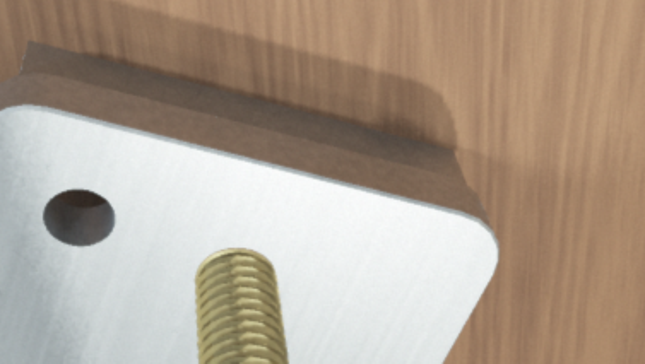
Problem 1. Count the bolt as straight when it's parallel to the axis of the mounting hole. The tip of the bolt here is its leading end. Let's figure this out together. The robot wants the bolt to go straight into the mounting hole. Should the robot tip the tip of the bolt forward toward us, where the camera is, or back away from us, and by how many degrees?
Back away from us, 2.4 degrees.
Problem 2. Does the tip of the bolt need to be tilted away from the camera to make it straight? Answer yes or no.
yes
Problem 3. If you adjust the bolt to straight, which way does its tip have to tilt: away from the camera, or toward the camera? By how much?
Away from the camera, 2.4 degrees
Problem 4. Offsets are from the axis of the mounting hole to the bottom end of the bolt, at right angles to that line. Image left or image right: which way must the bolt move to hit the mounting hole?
Image left
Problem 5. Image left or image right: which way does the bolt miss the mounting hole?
Image right
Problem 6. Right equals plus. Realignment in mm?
-17 mm
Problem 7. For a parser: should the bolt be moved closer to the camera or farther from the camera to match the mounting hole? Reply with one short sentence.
It should be moved farther from the camera.
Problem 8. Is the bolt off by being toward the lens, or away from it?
Toward the lens, 11 mm.
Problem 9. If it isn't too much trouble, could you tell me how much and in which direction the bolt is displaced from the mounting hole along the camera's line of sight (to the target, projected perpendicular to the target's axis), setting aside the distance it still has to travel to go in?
11 mm toward the camera
